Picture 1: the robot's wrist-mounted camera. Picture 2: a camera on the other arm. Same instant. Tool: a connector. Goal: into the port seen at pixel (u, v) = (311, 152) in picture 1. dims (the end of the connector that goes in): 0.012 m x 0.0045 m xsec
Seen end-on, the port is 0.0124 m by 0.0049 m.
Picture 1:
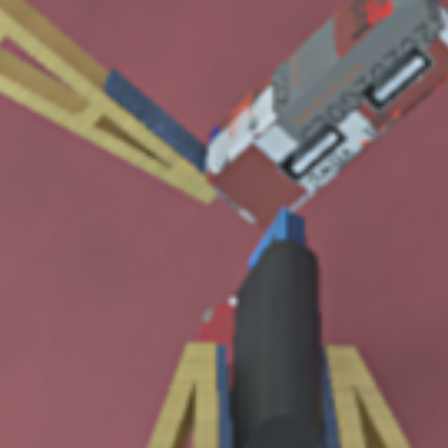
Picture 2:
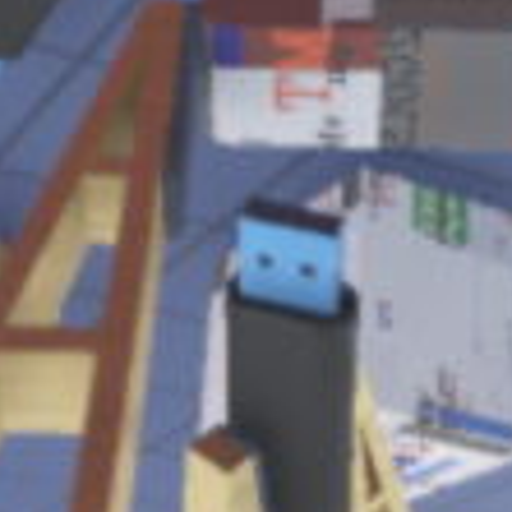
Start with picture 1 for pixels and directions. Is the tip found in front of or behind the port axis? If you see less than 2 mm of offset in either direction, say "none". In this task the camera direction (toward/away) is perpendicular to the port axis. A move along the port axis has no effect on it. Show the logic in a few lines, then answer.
Picture 1: tip at (277, 239), port at (311, 152)
Picture 2: tip at (292, 216), port at (372, 96)
Let g be the gap along the axis, d the offset away from picture 1's camera, and s the offset to the right in picture 1
s ≈ -5.9 mm
In picture 1 it looks 14.2 mm out along the axis: 0.48 g + 0.88 d + 0.03 s = 14.2
In picture 2 it looks 14.5 mm out along the axis: 0.8 g - 0.41 d - 0.43 s = 14.5
Solving: g = 18.2 mm, d = 6.4 mm
=> behind
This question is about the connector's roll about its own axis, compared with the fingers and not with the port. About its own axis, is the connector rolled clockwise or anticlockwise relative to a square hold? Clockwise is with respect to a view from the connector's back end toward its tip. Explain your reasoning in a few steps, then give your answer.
Across its tip, its midline runs from (265, 233) to (289, 244)
Square in the fingers, that would run from (264, 238) to (290, 239)
So it's rolled about 25° clockwise
=> clockwise
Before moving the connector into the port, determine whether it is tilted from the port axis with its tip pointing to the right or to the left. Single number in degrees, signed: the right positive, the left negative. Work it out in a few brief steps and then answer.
Tip at (277, 239)
50 mm back along its center line: (274, 438)
If it were straight, that would be at (273, 439)
The difference has a component of 0.8 px to the right
At about 7.42 px/mm, that's 0.8 / 7.42 = 0.1 mm
Its back end leans asin(0.1 / 50) = 0° that way
=> 0
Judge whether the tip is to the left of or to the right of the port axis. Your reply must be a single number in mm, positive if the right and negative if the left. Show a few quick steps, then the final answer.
Tip at (277, 239), port at (311, 152)
Gap along the axis ≈ 18.1 mm
Pushed straight in, it lands at (278, 184)
Its miss has a component of 33.5 px to the left
Scale that way ≈ 5.63 px/mm
Offset = 33.5 / 5.63 = 6.0 mm
=> -6.0
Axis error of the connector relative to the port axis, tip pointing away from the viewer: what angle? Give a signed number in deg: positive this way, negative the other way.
0
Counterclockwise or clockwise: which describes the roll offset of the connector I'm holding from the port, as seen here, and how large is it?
Counterclockwise, 17°.
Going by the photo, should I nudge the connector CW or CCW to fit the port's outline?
Nudge it 17° CW.
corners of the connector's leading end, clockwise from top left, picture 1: (282, 206), (306, 217), (272, 270), (249, 260)
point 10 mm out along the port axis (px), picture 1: (312, 180)
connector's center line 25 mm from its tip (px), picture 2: (291, 369)
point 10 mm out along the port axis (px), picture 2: (369, 166)
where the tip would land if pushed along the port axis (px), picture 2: (293, 92)
